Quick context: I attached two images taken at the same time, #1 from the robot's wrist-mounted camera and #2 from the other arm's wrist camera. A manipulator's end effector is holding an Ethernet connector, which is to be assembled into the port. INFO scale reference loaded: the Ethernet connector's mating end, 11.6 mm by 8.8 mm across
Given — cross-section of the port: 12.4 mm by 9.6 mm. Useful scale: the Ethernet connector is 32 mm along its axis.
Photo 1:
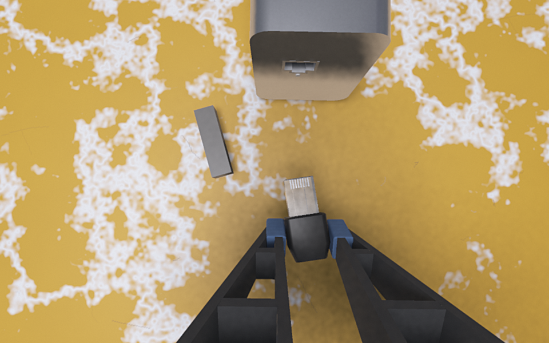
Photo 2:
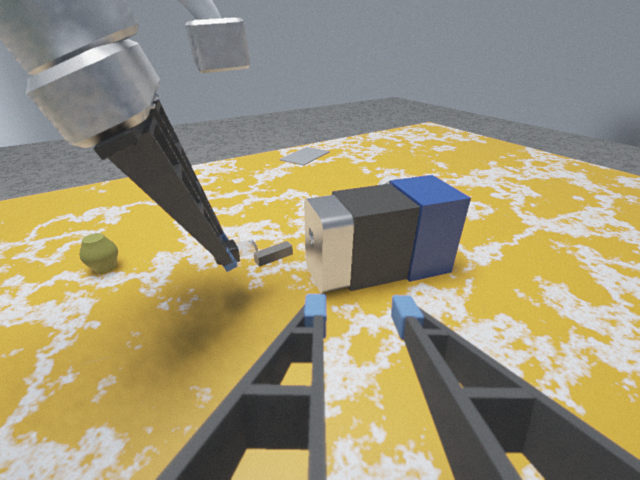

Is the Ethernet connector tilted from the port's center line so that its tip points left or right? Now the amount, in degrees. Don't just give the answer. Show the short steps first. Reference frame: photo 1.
Tip at [297, 178]
30 mm back along its center line: [309, 252]
If it were straight, that would be at [296, 252]
The difference has a component of 12.8 px right
At about 2.52 px/mm, that's 12.8 / 2.52 = 5.1 mm
Its tail end leans asin(5.1 / 30) = 10° that way, so its tip points left
Final answer: Left, 10°
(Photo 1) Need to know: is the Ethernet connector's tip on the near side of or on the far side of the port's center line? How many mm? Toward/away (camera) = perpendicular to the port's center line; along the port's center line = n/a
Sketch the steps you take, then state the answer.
Photo 1: tip at [297, 178], port at [299, 66]
Photo 2: tip at [255, 245], port at [311, 234]
Let g be the gap along the axis, d the offset away from photo 1's camera, and s the offset to the right in photo 1
s ≈ -0.1 mm
In photo 1 it looks 42.8 mm out along the axis: 0.91 g + 0.4 d = 42.8
In photo 2 it looks 1.6 mm across the axis (down is positive): 0.9 d + 0.45 s = 1.6
Solving: g = 46.2 mm, d = 1.8 mm
Final answer: Far side, 1.8 mm
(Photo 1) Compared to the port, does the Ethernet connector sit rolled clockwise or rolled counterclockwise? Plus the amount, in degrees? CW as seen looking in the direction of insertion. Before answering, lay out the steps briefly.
Across its tip, its midline runs from [283, 180] to [311, 176]
Matched to the port, that would run from [283, 180] to [311, 176]
So it's rolled about 0°
Final answer: 0°
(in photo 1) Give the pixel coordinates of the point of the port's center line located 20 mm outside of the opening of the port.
[299, 114]
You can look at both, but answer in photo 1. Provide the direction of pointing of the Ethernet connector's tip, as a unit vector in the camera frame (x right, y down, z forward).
[-0.14, -0.99, 0.09]
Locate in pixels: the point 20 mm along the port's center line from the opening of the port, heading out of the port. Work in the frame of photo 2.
[287, 238]
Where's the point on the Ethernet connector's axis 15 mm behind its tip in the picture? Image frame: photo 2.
[236, 250]
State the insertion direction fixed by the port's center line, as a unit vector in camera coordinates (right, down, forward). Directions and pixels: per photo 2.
[0.95, -0.17, 0.26]
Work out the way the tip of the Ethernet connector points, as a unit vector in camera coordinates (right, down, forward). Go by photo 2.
[0.89, -0.23, 0.40]
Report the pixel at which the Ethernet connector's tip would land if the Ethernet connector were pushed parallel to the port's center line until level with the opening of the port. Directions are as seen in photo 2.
[311, 236]
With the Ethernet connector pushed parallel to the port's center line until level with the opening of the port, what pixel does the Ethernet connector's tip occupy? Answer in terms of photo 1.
[299, 68]
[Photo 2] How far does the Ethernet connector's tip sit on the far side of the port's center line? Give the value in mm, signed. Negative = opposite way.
0.9
